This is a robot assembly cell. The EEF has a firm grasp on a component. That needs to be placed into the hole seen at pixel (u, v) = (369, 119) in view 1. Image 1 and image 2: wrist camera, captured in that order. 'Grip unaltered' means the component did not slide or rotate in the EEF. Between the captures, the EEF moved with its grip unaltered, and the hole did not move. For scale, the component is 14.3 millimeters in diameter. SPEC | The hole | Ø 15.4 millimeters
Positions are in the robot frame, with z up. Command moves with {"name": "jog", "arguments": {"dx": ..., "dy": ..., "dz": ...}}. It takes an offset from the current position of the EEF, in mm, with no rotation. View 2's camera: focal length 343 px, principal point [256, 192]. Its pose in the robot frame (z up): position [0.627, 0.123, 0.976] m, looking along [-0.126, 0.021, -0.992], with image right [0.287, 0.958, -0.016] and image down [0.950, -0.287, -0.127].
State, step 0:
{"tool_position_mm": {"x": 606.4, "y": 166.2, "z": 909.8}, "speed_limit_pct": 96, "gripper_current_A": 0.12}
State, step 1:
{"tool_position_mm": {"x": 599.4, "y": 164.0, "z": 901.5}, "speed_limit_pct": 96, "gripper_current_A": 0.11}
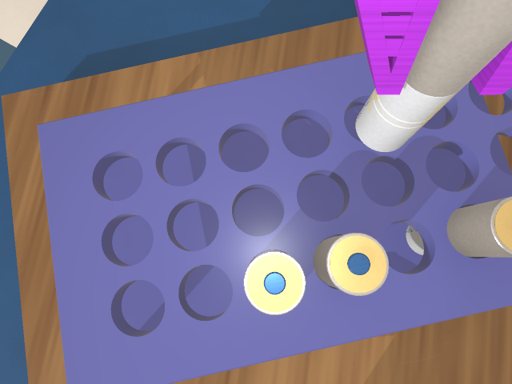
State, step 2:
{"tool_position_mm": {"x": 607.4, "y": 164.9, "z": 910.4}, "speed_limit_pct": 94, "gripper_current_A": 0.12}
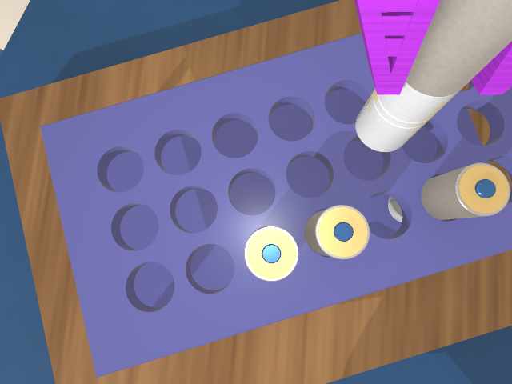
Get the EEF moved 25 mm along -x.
{"name": "jog", "arguments": {"dx": -25.0, "dy": 0.0, "dz": 0.0}}
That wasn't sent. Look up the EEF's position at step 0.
{"x": 606.4, "y": 166.2, "z": 909.8}
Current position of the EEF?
{"x": 607.4, "y": 164.9, "z": 910.4}
